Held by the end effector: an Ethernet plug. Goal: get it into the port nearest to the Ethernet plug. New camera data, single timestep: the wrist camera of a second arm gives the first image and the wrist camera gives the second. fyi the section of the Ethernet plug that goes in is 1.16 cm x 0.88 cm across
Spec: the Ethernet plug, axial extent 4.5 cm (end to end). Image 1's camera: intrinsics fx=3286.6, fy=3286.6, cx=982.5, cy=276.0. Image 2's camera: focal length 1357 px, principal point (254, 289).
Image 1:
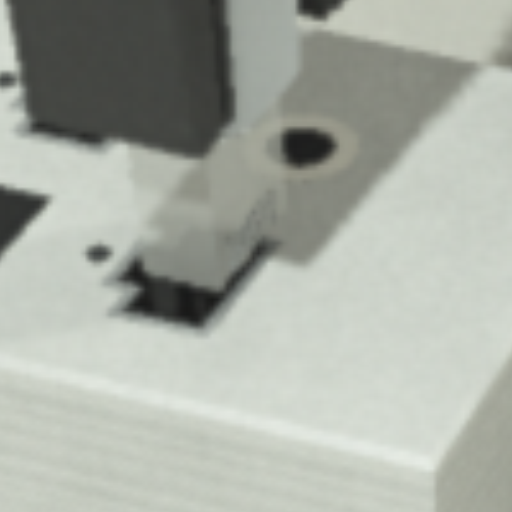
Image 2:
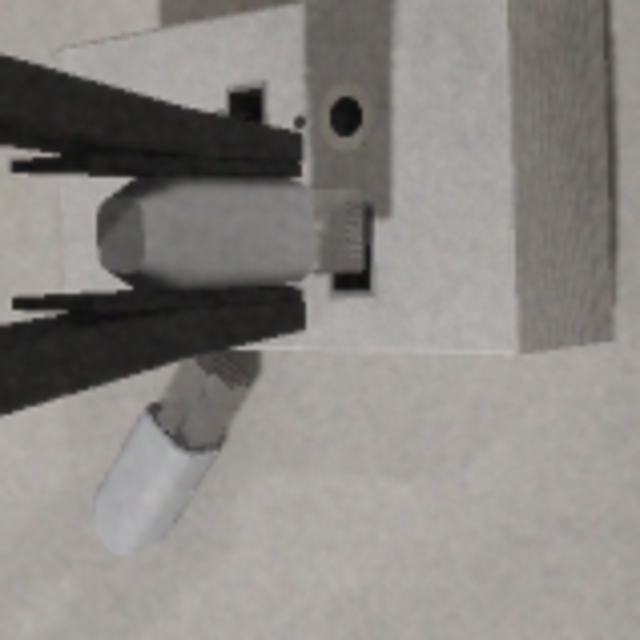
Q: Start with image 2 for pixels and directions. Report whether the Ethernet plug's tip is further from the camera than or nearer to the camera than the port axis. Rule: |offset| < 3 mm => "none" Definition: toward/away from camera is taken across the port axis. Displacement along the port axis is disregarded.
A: none
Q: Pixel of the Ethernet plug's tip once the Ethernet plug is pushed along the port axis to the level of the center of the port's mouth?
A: (351, 229)
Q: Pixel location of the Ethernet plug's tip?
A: (345, 229)
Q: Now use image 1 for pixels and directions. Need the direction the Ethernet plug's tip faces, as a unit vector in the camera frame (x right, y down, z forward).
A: [-0.06, 0.79, 0.61]
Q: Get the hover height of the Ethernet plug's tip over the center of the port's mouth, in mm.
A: 1.4
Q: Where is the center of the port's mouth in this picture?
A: (195, 278)
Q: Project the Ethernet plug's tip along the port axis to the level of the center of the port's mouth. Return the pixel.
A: (217, 257)
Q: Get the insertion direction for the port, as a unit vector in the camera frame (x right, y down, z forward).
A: [-0.07, 0.80, 0.60]
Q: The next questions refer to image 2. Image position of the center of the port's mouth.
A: (350, 251)
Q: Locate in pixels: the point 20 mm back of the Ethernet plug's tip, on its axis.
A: (255, 231)
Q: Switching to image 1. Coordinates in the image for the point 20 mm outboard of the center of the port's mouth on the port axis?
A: (175, 67)
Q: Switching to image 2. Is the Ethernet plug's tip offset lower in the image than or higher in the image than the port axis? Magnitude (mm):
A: 3.2 mm higher
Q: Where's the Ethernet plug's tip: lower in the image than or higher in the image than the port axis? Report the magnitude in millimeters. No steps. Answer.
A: 3.2 mm higher
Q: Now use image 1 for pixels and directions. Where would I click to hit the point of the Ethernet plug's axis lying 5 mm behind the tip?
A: (211, 192)
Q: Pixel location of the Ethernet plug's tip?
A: (216, 243)
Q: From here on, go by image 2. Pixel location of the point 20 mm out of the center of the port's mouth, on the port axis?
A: (260, 254)
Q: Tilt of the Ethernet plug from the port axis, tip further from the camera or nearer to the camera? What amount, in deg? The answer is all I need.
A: 0.1 degrees nearer
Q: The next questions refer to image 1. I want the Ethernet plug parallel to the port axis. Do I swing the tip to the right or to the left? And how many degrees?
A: 0.3 degrees left
